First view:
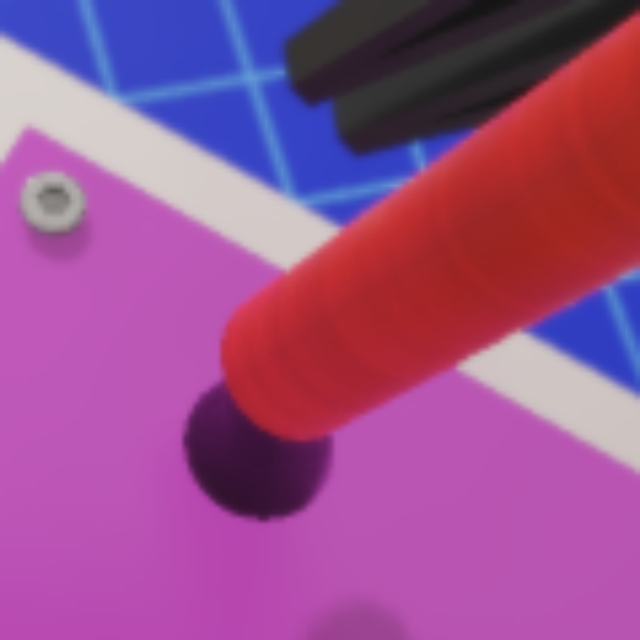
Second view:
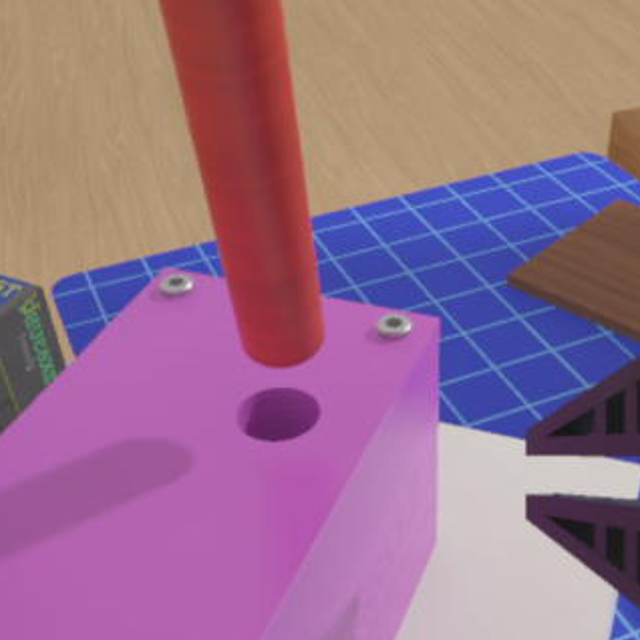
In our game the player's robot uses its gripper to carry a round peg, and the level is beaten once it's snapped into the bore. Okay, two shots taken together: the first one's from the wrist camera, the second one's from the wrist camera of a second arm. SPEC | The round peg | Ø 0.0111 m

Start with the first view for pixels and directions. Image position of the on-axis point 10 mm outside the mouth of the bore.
[287, 402]
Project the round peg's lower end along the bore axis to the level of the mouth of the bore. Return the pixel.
[252, 421]
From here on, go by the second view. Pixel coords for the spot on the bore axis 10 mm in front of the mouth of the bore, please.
[270, 354]
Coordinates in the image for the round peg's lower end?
[283, 339]
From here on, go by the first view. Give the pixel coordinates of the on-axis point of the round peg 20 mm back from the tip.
[430, 276]
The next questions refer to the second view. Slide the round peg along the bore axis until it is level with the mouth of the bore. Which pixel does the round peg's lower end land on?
[291, 409]
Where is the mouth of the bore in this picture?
[278, 413]
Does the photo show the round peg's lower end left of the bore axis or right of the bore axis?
right
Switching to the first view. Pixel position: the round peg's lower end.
[285, 367]
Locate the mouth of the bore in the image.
[259, 445]
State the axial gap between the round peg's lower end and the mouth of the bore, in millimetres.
12
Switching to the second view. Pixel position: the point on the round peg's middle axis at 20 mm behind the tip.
[262, 225]
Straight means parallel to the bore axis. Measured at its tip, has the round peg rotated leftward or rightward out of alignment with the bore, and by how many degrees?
Rightward, 3°
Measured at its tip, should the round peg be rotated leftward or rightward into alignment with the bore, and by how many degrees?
Leftward, 3°
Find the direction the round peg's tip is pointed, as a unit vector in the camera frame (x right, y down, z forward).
[0.03, 0.56, 0.83]
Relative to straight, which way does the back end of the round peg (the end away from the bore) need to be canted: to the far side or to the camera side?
Far side
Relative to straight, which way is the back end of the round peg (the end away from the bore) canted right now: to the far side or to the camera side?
Camera side
